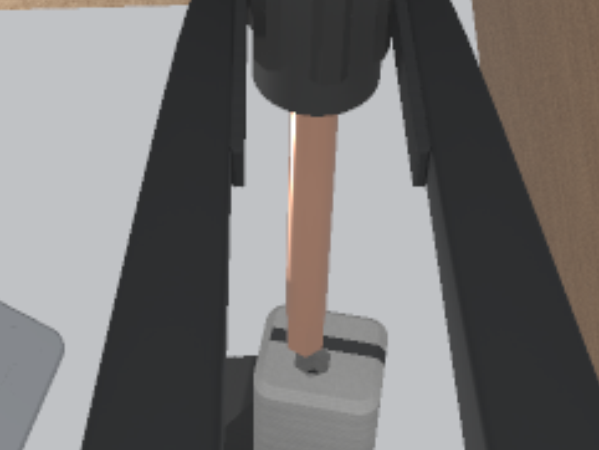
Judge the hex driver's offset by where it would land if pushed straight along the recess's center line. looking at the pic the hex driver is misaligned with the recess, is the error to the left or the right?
to the left

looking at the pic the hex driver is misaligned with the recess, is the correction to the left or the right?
to the right

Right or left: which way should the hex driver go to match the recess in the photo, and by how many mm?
Right, 2 mm

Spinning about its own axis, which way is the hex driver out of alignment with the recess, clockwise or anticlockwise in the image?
It's out anticlockwise.

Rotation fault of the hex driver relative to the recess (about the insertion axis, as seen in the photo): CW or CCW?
CCW

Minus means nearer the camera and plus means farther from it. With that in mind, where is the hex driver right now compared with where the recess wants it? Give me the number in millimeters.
-2 mm

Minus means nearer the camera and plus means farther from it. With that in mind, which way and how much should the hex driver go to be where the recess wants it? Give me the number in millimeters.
+2 mm
